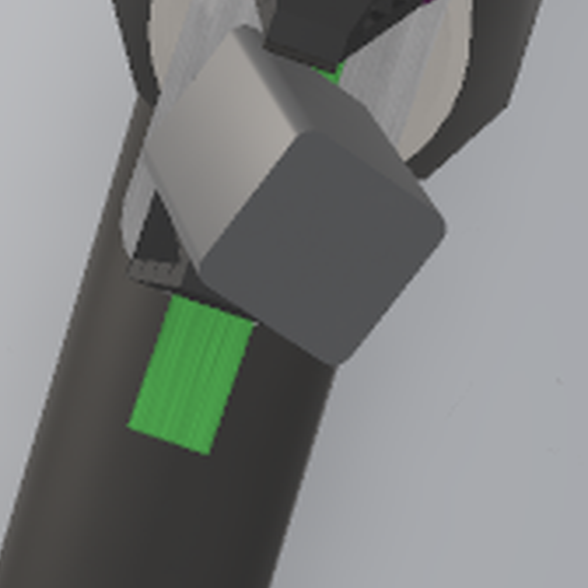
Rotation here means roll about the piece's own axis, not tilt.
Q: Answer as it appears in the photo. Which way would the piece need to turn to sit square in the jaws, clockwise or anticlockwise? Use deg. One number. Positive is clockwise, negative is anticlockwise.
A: -18
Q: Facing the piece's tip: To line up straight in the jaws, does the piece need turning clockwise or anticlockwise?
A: anticlockwise
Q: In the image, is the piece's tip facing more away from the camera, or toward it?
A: toward
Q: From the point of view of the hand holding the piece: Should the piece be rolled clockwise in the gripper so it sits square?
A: yes
